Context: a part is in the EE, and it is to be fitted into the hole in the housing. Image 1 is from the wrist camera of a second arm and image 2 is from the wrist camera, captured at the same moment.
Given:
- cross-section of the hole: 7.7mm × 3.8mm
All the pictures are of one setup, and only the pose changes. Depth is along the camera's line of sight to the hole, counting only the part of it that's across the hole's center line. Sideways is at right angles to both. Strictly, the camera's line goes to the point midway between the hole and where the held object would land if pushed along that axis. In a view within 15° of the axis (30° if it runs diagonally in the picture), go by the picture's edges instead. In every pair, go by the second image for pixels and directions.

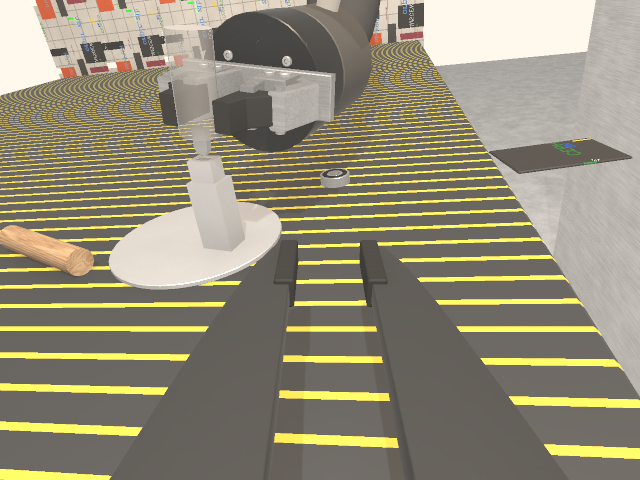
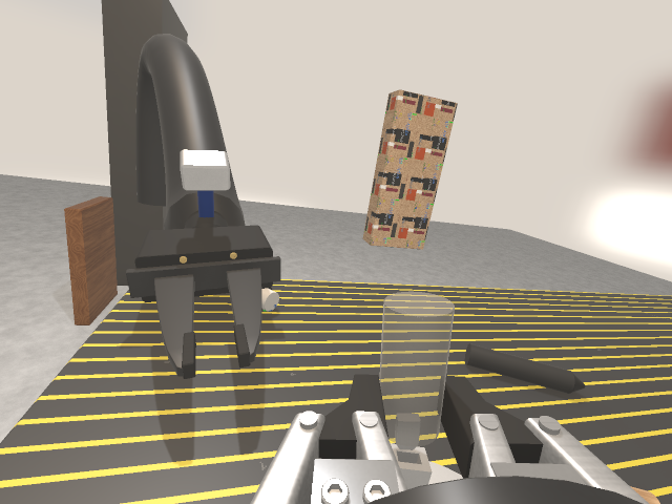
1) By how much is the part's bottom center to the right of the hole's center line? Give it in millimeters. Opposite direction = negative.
-1.8

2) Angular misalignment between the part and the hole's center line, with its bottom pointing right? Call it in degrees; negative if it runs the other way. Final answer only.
7

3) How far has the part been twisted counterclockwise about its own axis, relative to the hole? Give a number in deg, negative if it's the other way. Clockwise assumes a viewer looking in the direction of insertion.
-1
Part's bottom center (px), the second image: (405, 447)
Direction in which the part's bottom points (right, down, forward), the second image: [-0.01, 0.96, 0.28]

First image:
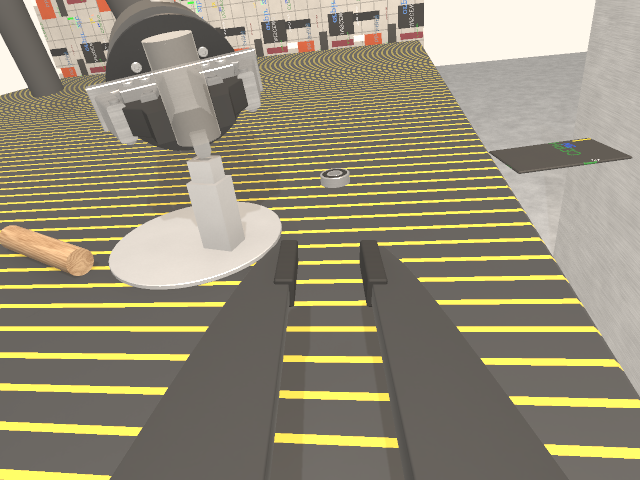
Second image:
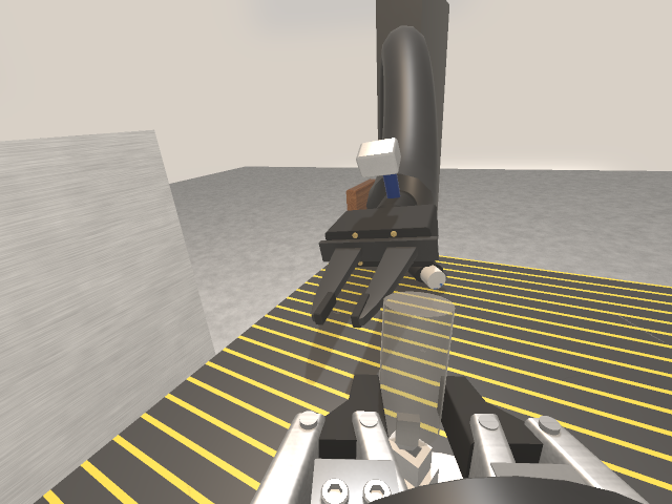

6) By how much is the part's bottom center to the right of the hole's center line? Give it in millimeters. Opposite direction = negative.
-0.8

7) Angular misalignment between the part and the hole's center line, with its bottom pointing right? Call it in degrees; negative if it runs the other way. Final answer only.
-3

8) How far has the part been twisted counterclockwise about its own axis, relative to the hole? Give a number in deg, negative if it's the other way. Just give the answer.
36
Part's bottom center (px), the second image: (405, 447)
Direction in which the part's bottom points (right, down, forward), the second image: [-0.01, 0.96, 0.28]

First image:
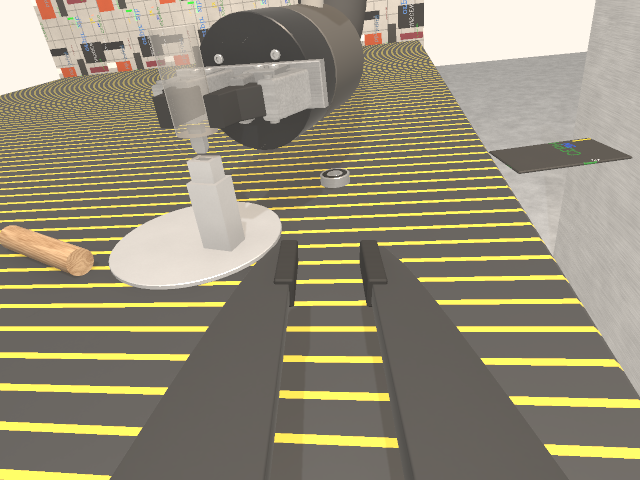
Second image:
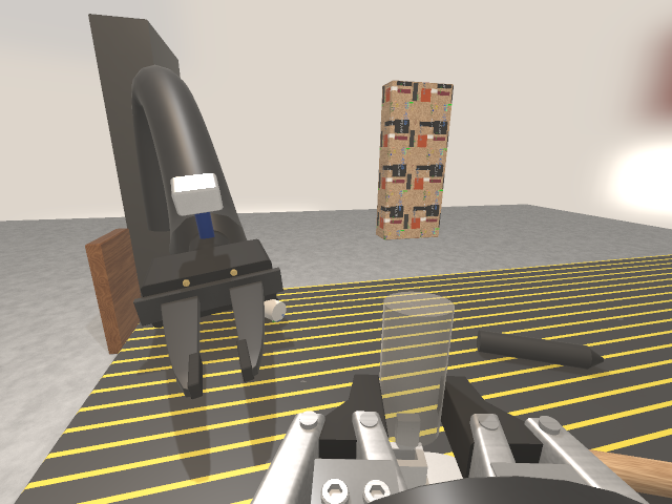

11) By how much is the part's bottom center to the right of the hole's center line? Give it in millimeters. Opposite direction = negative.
0.0

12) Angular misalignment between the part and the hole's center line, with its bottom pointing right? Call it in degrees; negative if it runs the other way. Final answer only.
0

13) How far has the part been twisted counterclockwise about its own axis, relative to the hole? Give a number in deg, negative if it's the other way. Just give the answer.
0
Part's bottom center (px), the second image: (405, 447)
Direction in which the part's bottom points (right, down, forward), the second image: [-0.01, 0.96, 0.28]

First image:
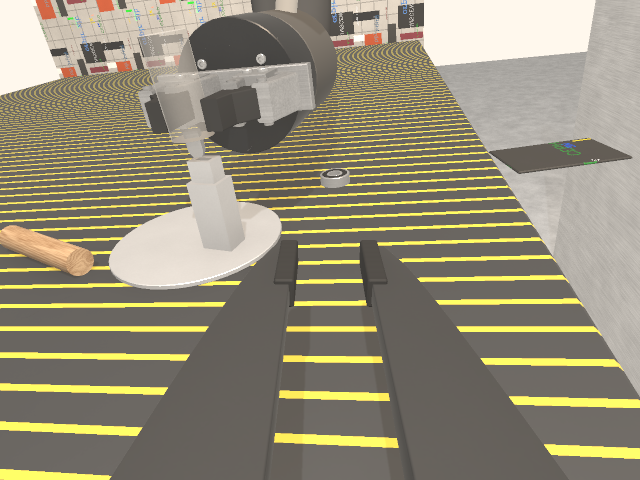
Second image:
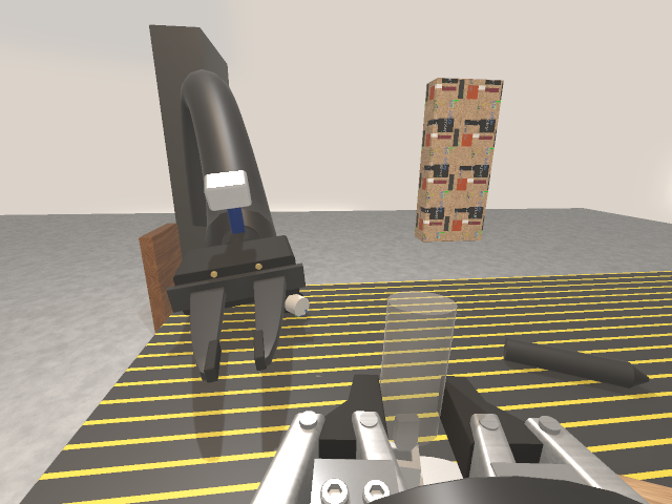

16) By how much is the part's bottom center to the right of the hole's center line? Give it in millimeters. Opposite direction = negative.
1.2

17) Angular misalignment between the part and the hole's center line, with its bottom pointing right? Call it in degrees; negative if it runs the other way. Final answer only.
-2

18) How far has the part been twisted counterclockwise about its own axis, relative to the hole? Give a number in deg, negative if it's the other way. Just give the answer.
14
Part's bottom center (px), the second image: (403, 448)
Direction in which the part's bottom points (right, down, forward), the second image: [-0.04, 0.96, 0.26]

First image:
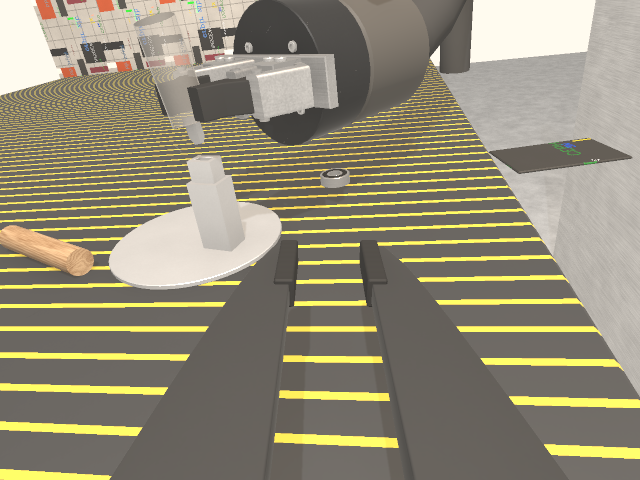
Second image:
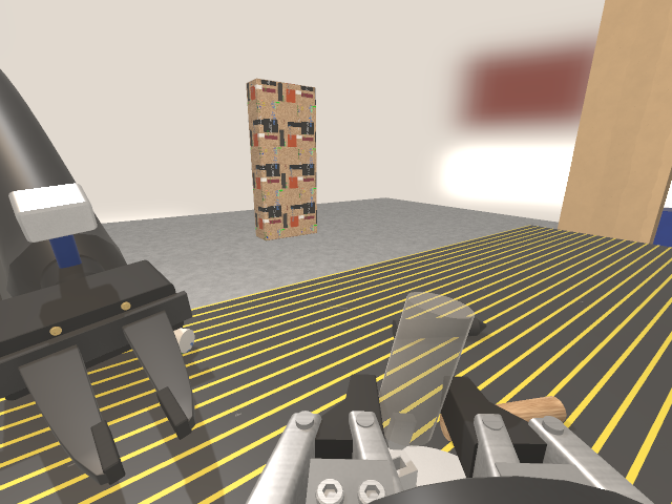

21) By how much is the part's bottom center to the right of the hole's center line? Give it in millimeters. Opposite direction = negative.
-0.1

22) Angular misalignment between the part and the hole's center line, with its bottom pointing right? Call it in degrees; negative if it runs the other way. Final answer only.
-11

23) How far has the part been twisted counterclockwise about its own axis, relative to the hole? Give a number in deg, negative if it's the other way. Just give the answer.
-15
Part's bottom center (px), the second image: (394, 447)
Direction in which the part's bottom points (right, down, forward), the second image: [-0.20, 0.94, 0.26]

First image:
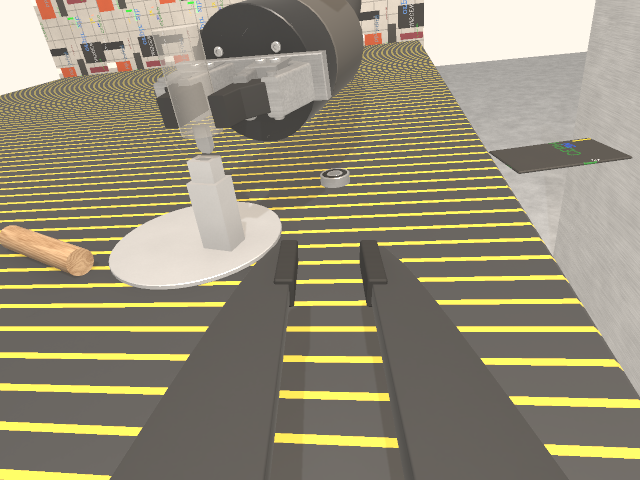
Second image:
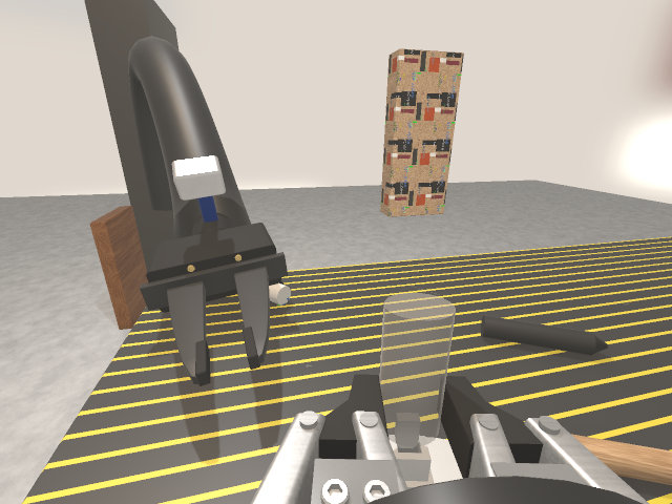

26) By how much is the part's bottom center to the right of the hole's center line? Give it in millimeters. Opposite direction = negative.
-1.2

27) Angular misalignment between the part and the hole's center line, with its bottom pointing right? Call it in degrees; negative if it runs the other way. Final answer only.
1

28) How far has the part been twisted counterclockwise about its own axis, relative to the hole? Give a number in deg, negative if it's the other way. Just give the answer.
1
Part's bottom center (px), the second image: (405, 445)
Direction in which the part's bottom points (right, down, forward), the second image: [0.00, 0.95, 0.32]
